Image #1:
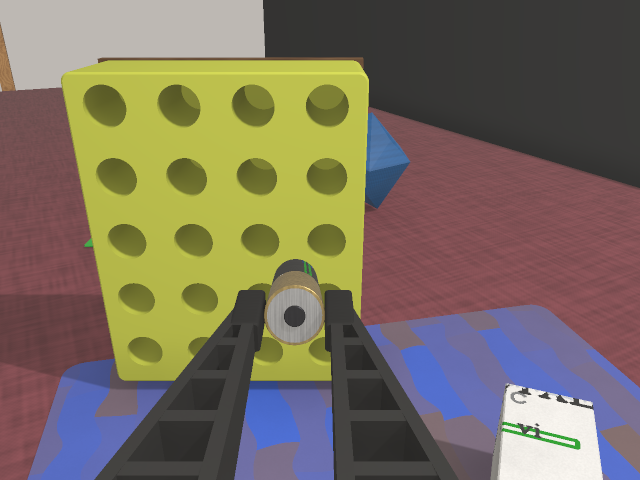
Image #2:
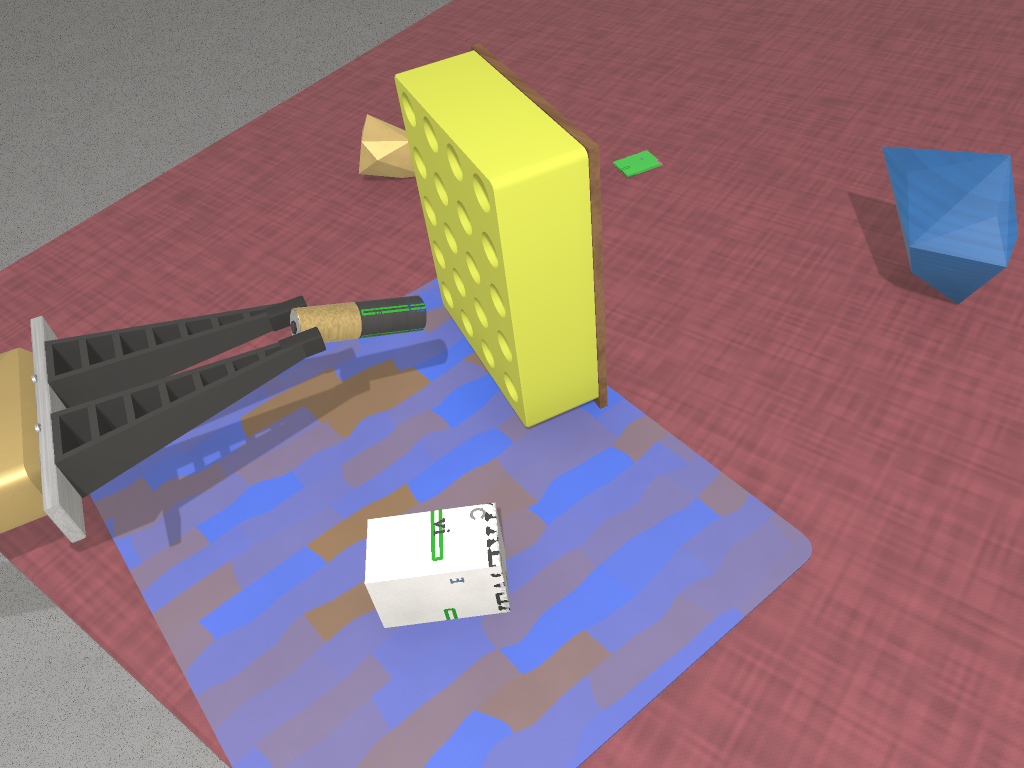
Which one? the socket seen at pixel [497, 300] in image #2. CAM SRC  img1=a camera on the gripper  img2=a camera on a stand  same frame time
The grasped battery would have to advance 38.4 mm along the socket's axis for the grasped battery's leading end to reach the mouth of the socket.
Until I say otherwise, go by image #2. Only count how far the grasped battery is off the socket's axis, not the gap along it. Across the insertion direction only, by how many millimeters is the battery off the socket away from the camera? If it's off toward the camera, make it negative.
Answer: +10.4 mm

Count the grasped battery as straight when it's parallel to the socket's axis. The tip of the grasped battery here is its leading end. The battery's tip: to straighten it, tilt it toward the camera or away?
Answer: Toward, by 15°.

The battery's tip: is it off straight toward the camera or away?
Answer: Away, by 15°.

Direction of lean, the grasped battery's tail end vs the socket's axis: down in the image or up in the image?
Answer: Up

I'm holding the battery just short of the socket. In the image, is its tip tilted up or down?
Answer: Down

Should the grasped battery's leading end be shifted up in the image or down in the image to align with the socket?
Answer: Down

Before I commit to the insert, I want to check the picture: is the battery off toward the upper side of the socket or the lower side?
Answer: It's off toward the upper side in the picture.
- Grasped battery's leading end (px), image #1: x=295, y=280
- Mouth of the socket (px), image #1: x=326, y=241
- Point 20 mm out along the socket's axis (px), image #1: x=327, y=260
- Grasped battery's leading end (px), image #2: x=419, y=313
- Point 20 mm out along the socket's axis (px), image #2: x=462, y=314
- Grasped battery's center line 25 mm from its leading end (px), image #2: x=374, y=318
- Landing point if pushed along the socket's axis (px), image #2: x=487, y=287
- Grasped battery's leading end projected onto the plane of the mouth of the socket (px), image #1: x=298, y=242

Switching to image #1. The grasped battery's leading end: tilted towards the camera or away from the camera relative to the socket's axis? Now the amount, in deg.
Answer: 20° away
